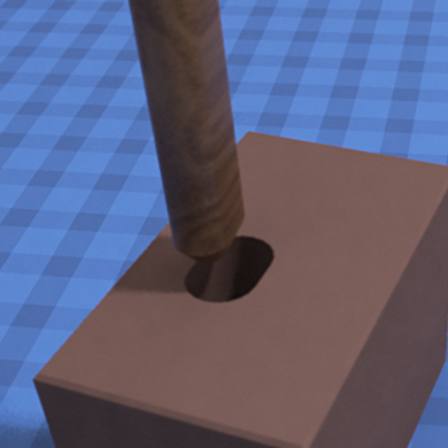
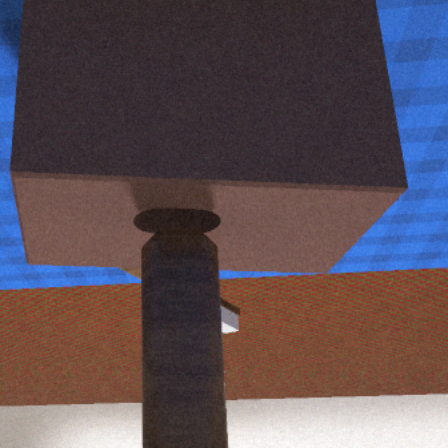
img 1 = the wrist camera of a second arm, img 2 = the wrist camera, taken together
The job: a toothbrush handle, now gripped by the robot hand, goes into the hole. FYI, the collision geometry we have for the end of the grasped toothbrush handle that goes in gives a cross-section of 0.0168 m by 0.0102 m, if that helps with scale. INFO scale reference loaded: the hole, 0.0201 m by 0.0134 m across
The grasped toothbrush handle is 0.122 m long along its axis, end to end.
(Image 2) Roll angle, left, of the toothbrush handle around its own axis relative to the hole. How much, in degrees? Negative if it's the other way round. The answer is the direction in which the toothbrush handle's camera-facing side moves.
4
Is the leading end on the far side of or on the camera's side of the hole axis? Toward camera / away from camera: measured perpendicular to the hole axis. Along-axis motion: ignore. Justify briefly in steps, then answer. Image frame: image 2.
Image 2: leading end at (179, 233), hole at (176, 221)
Image 1: leading end at (212, 246), hole at (229, 267)
Let g be the gap along the axis, d the offset away from image 2's camera, and s the offset to the right in image 2
s ≈ 0.4 mm
In image 2 it looks 2.5 mm out along the axis: 0.9 g + 0.44 d = 2.5
In image 1 it looks -2.6 mm across the axis (right is positive): 0.93 d + 0.37 s = -2.6
Solving: g = 4.2 mm, d = -3.0 mm
Final answer: Camera's side
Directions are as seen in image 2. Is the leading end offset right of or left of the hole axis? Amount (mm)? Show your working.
Leading end at (179, 233), hole at (176, 221)
Gap along the axis ≈ 4.2 mm
Pushed straight in, it lands at (178, 216)
Its miss has a component of 1.7 px right
Scale that way ≈ 4.42 px/mm
Offset = 1.7 / 4.42 = 0.4 mm
Final answer: Right, 0.4 mm
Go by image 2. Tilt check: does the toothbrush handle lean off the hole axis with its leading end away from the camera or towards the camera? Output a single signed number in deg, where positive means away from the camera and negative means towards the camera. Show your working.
If it were straight, the toothbrush handle would be seen about 65° from end-on
It's seen about 64° from end-on
Its back end leans 65 - 64 = 1° towards the camera, so its leading end points away from the camera
Final answer: 1
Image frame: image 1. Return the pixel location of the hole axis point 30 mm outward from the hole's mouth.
(210, 119)
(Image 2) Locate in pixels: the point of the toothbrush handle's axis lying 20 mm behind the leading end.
(181, 318)
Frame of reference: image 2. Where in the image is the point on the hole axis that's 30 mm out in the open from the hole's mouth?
(180, 349)
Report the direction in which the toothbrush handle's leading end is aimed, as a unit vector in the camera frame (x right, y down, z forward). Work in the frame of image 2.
[0.00, -0.93, 0.38]
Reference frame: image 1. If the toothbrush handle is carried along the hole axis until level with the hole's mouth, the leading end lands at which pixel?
(215, 264)
